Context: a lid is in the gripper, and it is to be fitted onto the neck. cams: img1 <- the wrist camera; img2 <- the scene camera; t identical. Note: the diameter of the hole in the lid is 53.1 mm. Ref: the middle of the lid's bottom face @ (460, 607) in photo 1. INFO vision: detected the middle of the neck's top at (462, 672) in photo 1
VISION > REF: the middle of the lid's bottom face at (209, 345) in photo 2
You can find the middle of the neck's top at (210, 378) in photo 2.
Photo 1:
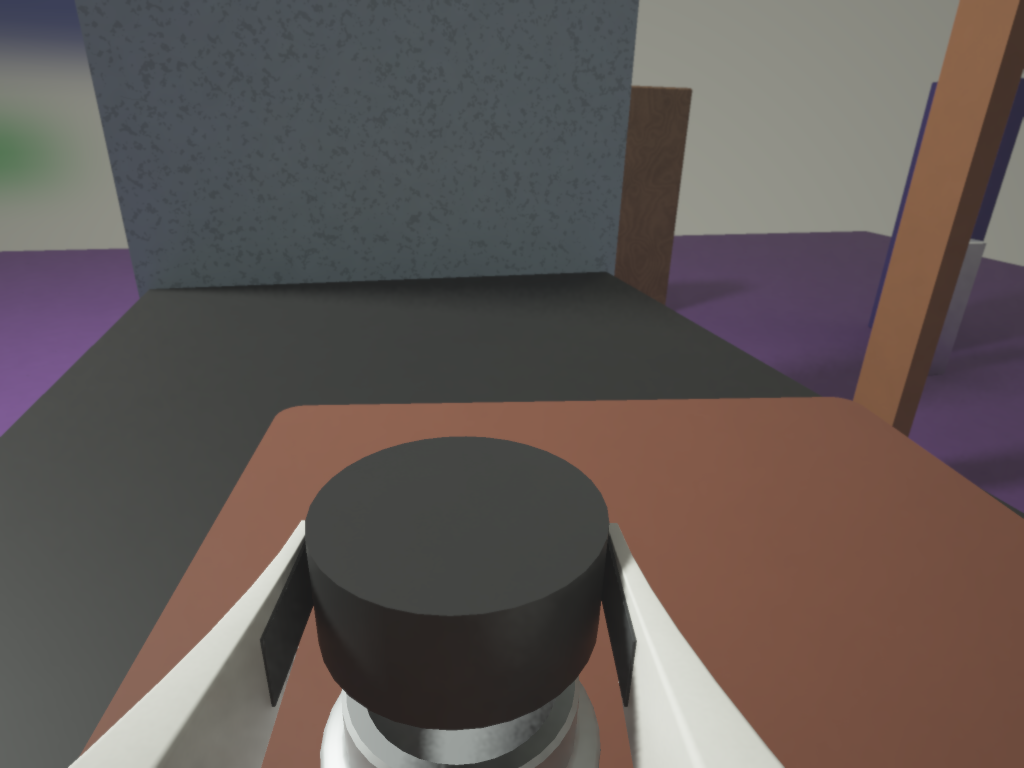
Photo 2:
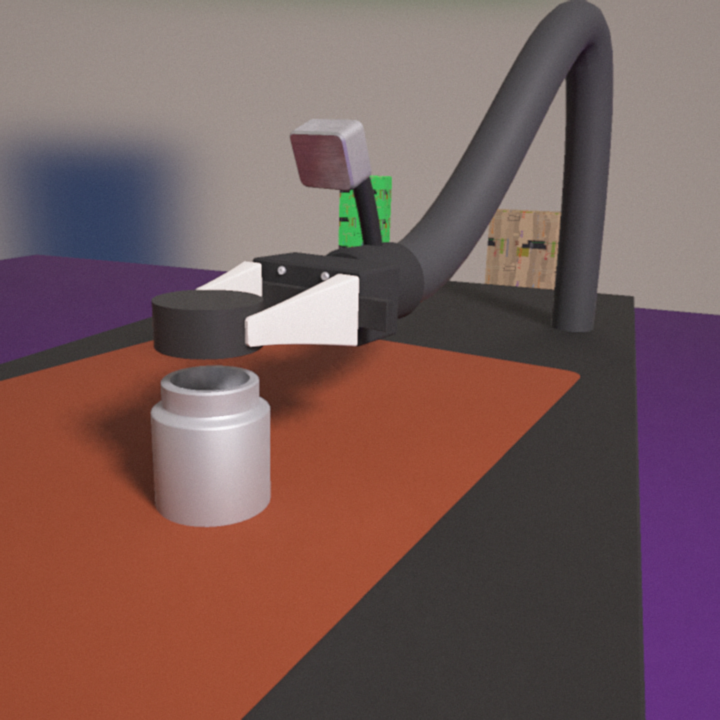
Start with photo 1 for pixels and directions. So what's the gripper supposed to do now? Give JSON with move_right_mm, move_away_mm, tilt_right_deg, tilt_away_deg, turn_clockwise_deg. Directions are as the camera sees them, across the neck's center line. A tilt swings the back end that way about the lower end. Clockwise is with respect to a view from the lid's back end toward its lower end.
{"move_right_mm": 0.2, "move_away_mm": -0.1, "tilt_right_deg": 0, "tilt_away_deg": 0, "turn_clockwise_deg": 0}
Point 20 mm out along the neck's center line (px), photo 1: (461, 602)
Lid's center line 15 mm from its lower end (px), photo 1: (460, 549)
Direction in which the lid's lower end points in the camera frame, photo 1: [-0.03, 0.92, 0.40]
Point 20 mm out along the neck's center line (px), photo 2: (209, 342)
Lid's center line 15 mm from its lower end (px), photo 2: (208, 318)
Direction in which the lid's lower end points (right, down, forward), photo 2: [-0.03, 0.96, 0.26]
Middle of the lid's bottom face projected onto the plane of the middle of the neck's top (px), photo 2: (210, 378)
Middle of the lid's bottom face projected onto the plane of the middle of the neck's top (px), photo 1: (461, 672)
